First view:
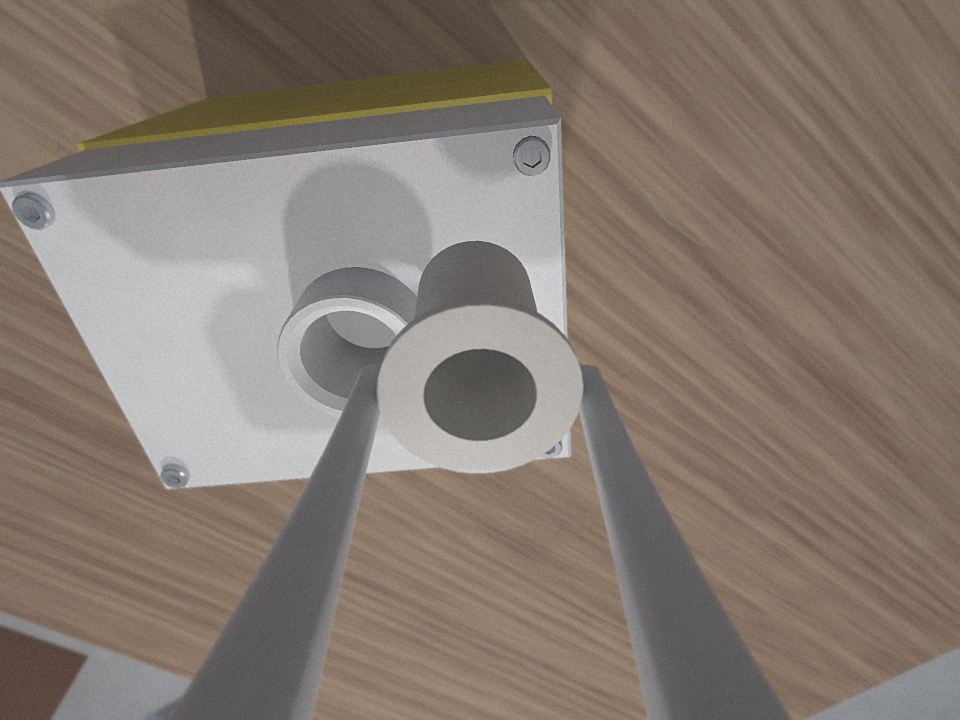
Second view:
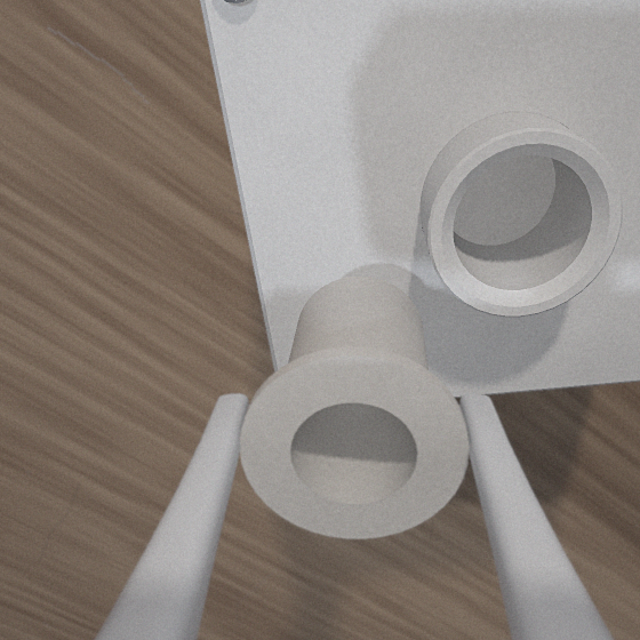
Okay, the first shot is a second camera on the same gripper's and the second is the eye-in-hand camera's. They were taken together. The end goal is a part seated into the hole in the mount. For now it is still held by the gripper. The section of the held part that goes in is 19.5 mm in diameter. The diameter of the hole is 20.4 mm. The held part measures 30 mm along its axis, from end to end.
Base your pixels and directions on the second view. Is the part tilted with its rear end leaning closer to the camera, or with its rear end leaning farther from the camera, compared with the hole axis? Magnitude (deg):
Closer, 1°

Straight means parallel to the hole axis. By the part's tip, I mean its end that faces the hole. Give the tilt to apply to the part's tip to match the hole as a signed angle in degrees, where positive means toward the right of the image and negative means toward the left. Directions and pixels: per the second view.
-2°

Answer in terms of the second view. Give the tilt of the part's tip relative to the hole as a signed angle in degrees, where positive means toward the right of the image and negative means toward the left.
+2°

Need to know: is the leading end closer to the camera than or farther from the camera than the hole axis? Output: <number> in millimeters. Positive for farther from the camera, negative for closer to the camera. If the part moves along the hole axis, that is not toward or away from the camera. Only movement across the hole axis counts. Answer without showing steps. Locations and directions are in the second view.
7.3

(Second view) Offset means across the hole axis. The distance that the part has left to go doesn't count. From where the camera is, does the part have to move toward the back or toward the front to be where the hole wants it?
front

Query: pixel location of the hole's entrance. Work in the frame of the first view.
[350, 362]

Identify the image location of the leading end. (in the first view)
[474, 294]

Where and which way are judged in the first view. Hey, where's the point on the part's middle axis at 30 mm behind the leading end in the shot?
[480, 396]

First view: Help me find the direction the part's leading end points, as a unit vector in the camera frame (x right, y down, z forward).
[-0.03, -0.53, 0.84]

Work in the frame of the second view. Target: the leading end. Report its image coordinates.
[360, 335]

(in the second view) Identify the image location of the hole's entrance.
[524, 230]

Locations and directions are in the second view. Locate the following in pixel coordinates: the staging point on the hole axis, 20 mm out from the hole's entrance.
[562, 285]

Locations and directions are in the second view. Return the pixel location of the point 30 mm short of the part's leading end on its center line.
[353, 455]

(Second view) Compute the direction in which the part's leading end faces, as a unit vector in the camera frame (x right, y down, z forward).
[0.03, -0.53, 0.85]

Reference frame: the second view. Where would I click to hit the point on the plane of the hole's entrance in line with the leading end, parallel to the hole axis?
[359, 327]

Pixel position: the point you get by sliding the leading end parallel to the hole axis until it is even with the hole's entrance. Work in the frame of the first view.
[474, 287]

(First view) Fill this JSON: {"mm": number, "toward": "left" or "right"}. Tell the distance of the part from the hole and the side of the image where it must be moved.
{"mm": 19.3, "toward": "left"}

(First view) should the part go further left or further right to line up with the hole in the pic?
further left
